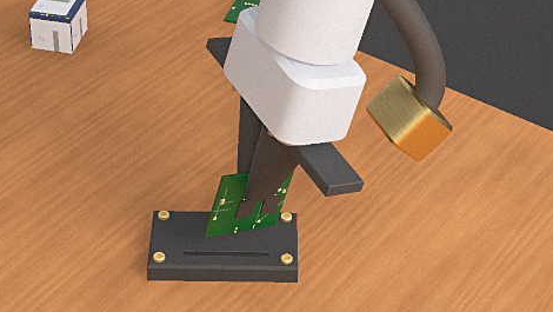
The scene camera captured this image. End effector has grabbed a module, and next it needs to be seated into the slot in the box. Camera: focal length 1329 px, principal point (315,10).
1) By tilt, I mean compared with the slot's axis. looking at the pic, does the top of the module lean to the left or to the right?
right
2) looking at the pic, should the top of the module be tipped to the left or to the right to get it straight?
left
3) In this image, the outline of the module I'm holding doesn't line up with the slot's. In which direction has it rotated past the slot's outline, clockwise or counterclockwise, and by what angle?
Counterclockwise, 30°.
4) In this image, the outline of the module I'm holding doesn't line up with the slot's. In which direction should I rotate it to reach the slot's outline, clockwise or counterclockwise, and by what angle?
Clockwise, 30°.
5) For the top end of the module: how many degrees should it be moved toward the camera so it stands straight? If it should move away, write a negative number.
+3°
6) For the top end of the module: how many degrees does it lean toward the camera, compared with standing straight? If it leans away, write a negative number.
-3°
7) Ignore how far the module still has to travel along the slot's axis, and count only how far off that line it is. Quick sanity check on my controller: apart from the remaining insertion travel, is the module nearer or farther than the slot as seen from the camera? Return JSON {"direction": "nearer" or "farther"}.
{"direction": "farther"}
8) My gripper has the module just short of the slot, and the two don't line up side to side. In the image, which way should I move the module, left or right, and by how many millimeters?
Left, 6 mm
